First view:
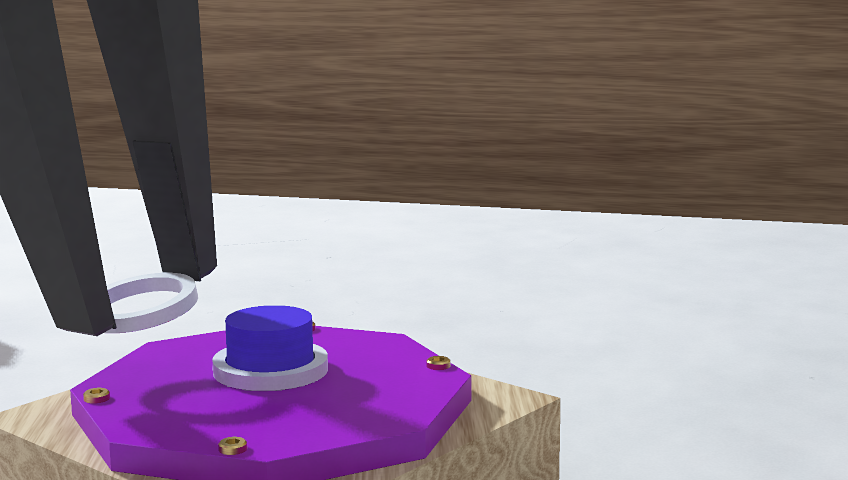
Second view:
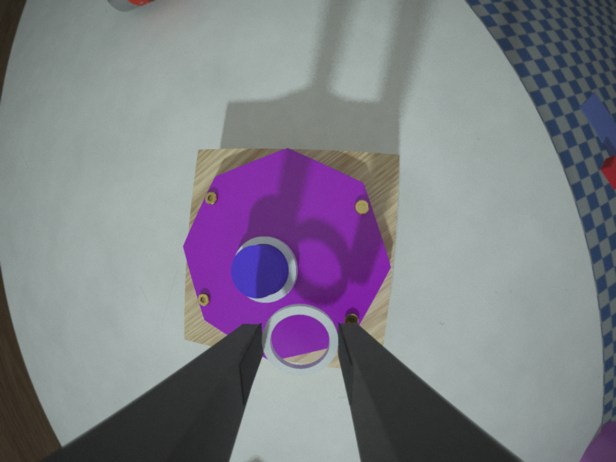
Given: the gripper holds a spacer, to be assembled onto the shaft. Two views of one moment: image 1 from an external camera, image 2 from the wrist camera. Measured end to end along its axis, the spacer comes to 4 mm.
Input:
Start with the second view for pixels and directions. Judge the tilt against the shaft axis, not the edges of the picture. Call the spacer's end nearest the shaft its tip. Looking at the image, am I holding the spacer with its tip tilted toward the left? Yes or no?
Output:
Yes
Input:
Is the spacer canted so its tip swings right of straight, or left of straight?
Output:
Left
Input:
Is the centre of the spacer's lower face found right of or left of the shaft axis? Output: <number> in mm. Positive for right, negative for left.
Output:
21
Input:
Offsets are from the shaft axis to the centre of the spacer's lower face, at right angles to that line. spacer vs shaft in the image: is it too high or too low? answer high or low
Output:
low
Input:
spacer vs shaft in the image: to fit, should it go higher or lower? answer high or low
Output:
high
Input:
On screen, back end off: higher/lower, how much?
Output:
Lower, 3°
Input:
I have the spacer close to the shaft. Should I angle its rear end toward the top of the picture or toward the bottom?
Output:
Top
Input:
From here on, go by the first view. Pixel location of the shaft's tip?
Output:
(268, 317)
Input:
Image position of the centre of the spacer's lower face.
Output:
(140, 309)
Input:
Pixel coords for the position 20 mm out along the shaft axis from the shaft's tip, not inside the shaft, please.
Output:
(266, 247)
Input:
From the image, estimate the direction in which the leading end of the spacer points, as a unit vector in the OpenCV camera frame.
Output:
[0.15, 0.93, 0.34]
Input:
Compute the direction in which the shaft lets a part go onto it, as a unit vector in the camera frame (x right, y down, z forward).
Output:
[0.01, 0.97, 0.24]
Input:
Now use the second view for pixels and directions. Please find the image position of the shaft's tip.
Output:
(255, 272)
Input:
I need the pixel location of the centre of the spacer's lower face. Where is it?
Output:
(300, 339)
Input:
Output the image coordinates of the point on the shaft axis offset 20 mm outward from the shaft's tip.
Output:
(238, 276)
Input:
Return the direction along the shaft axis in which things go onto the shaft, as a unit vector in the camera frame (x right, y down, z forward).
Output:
[0.17, 0.04, 0.99]
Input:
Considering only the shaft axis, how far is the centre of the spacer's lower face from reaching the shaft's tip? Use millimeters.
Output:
3 mm
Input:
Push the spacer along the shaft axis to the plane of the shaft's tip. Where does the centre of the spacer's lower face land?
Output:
(301, 337)
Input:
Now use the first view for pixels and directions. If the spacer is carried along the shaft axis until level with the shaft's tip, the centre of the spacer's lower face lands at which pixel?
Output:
(141, 319)
